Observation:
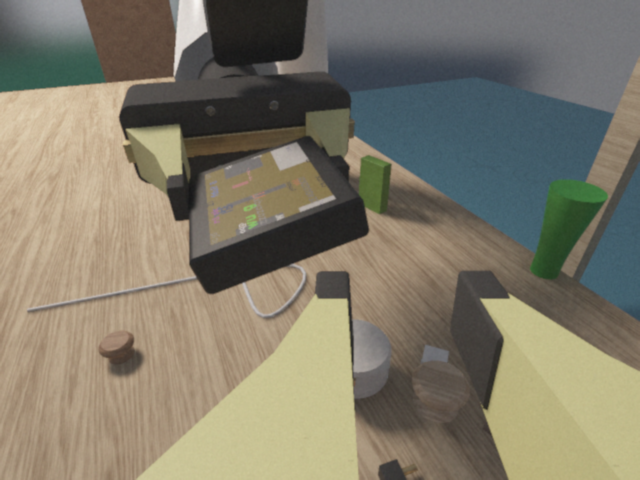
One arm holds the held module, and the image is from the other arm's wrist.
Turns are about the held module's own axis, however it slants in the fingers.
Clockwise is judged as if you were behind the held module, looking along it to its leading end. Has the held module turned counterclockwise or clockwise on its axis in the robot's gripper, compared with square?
clockwise
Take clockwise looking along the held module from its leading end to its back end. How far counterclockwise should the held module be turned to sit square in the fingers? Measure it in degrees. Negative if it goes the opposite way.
-13.6
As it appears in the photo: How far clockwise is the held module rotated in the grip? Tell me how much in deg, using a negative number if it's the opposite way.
-13.6
